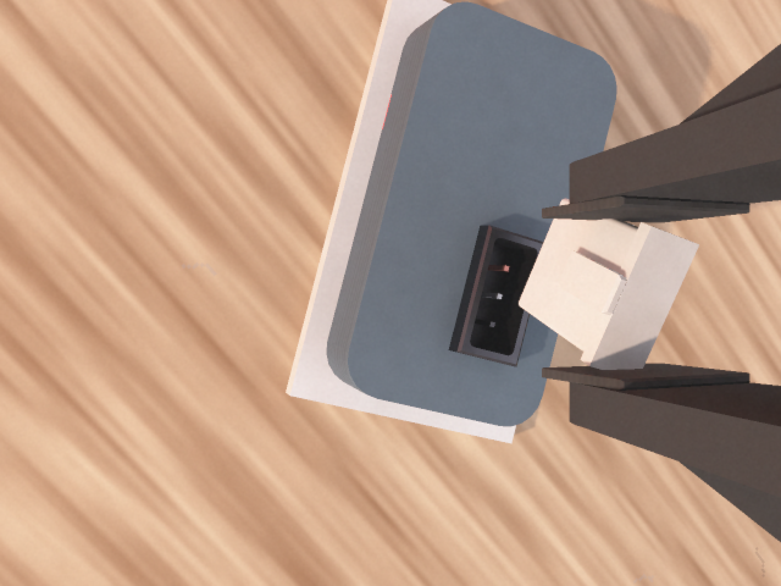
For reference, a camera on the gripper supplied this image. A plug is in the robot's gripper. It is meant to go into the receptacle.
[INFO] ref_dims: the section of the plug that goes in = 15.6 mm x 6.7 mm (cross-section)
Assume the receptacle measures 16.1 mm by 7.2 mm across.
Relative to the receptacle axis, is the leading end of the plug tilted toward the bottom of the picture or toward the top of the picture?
Up
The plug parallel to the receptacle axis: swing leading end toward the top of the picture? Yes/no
No
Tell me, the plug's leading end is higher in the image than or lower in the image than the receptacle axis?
Higher
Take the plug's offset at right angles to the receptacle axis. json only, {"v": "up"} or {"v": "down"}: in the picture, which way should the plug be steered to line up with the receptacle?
{"v": "down"}
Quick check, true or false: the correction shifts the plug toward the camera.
True
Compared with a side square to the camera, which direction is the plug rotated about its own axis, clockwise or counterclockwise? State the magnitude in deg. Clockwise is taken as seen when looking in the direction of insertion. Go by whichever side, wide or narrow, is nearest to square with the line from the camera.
8° counterclockwise
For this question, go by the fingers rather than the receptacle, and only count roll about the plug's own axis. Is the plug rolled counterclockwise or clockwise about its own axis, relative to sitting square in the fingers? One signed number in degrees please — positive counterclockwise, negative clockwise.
-16
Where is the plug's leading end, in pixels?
(558, 258)
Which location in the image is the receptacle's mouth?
(504, 296)
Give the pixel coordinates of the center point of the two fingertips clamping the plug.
(602, 293)
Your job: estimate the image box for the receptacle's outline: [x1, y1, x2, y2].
[468, 236, 539, 356]
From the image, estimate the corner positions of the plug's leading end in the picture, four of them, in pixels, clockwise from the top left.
(561, 196), (601, 211), (556, 317), (516, 305)
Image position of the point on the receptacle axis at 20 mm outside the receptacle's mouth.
(579, 305)
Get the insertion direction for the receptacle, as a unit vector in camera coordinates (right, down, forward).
[-0.32, -0.05, 0.94]
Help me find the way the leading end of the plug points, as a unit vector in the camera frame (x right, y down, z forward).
[-0.31, -0.31, 0.90]
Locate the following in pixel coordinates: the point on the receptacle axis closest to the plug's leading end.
(534, 300)
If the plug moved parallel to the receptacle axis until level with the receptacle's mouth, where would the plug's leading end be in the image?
(527, 258)
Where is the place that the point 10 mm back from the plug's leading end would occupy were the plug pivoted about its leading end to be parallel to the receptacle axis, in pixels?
(600, 259)
